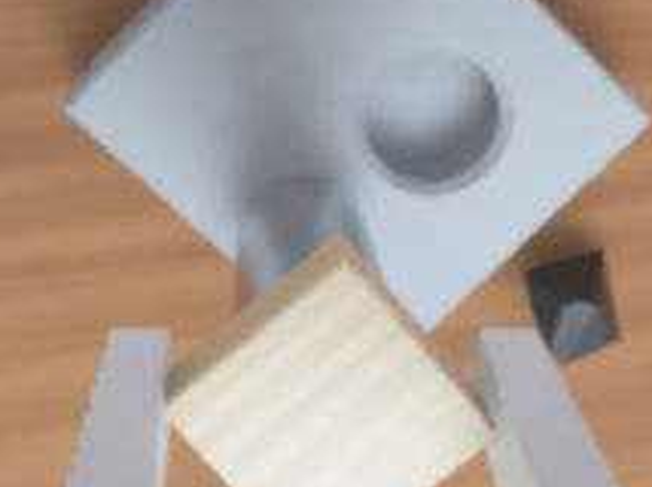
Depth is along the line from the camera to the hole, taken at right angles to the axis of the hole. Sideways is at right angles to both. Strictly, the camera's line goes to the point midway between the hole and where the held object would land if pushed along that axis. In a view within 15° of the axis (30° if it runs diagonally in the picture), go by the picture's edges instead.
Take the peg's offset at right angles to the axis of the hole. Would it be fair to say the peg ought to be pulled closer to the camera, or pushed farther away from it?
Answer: pulled

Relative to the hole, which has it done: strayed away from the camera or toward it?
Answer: away

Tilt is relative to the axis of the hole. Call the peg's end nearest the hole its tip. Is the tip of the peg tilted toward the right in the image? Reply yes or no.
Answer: yes

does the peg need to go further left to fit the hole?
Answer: no

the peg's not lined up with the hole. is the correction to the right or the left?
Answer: to the right

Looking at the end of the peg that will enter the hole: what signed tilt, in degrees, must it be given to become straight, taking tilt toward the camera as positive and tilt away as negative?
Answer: 3°

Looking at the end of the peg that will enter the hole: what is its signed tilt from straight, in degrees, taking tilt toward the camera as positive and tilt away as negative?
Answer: -3°

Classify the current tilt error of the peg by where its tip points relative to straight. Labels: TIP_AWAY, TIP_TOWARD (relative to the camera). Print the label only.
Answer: TIP_AWAY
